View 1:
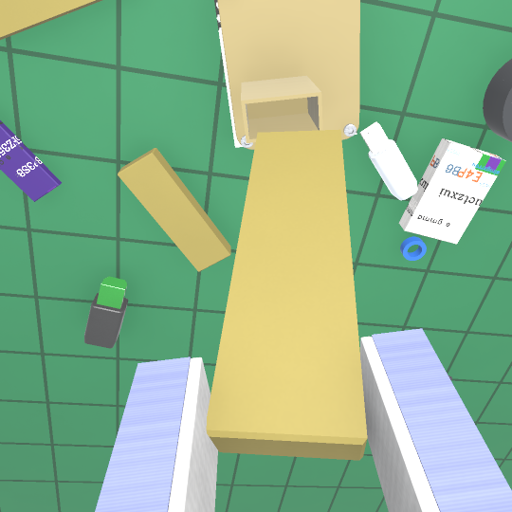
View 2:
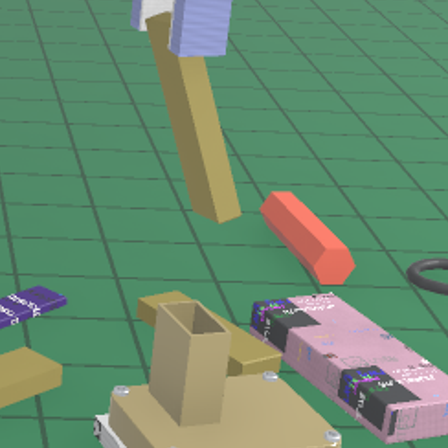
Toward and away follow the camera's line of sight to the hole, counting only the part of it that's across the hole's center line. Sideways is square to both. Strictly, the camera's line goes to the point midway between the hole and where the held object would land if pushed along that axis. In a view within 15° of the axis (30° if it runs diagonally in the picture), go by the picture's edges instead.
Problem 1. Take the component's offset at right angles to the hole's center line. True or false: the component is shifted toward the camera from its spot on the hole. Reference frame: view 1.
True
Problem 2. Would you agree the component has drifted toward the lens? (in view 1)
Yes
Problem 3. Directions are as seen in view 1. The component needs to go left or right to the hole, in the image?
Left
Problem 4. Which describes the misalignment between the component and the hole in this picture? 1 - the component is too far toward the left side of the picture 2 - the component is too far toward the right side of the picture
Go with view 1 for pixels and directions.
2
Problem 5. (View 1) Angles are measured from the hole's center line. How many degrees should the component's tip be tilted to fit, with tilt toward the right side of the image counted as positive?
-14°
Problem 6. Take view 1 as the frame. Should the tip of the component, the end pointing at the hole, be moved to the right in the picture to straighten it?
No
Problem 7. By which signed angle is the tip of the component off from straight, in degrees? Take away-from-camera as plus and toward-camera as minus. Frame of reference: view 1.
-14°
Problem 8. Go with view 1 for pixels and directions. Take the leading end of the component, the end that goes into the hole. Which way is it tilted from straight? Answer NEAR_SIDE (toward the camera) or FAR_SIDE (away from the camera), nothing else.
NEAR_SIDE
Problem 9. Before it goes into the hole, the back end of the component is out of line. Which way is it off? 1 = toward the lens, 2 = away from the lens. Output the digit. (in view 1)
2
